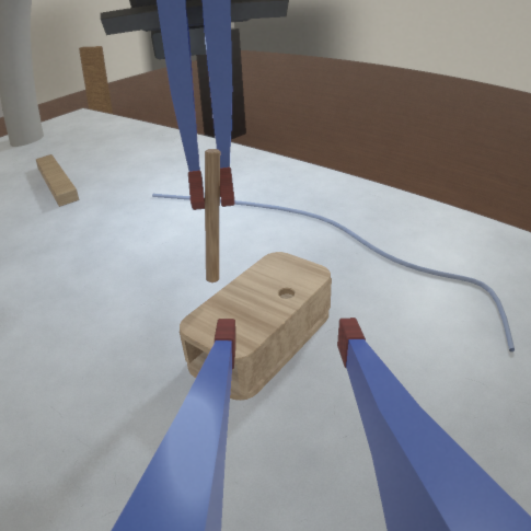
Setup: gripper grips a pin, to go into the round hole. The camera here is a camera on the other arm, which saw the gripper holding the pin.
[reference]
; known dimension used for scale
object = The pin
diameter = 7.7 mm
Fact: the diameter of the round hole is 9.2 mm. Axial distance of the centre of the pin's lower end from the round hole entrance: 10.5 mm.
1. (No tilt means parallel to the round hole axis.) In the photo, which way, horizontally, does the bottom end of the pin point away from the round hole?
Left
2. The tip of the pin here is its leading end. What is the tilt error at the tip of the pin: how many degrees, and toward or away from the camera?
2° toward the camera
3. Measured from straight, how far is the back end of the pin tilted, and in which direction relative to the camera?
2°, away from the camera
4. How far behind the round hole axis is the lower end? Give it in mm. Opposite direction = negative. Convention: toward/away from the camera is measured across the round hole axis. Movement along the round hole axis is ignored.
+4
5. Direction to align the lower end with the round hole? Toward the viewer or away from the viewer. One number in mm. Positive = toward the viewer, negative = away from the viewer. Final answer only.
+4
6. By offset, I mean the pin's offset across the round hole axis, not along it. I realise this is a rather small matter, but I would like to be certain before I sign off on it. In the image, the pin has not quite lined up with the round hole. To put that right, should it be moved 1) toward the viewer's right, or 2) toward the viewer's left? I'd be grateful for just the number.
1
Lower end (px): (212, 279)
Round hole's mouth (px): (286, 293)
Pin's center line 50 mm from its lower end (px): (212, 197)
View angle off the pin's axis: 56 deg
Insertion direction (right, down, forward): [0.06, 0.85, 0.52]
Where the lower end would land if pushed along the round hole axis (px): (214, 294)
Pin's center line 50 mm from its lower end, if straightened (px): (202, 199)
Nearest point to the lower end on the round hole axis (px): (286, 278)
